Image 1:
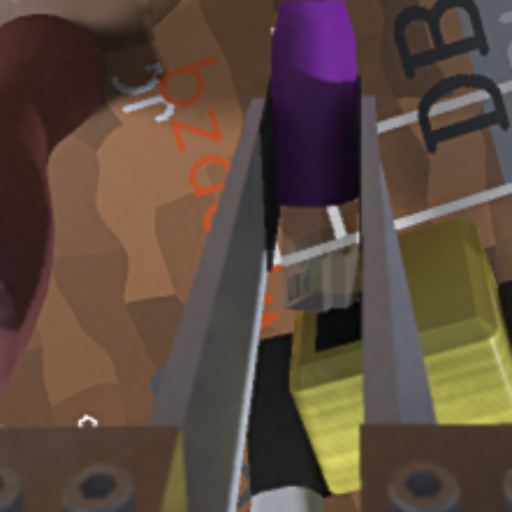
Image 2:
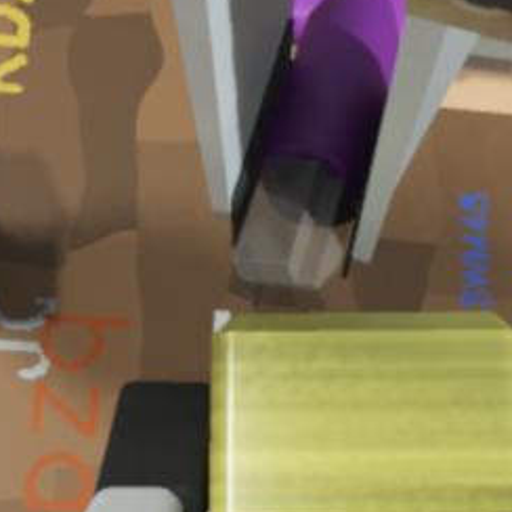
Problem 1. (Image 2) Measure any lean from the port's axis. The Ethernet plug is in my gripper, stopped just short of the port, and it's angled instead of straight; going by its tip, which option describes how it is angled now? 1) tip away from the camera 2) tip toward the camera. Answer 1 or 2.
2

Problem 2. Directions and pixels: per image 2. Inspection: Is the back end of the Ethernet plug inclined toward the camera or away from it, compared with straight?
The back end is inclined 21° away from the camera.

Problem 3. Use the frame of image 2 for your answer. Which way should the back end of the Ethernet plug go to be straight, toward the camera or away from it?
Toward the camera, by 21°.

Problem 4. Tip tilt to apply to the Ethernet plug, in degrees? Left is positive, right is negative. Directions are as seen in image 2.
-15°

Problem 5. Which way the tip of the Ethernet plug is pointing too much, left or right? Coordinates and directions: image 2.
It points too much to the left.

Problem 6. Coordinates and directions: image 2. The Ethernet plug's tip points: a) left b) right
a

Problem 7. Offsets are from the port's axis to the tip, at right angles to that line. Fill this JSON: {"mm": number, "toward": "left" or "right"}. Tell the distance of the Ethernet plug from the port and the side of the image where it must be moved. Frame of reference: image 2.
{"mm": 1.9, "toward": "right"}

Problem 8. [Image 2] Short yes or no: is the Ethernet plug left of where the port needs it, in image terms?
Yes

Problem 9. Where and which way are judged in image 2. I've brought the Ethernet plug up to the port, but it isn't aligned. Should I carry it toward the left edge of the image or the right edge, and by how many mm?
The right edge, 1.9 mm
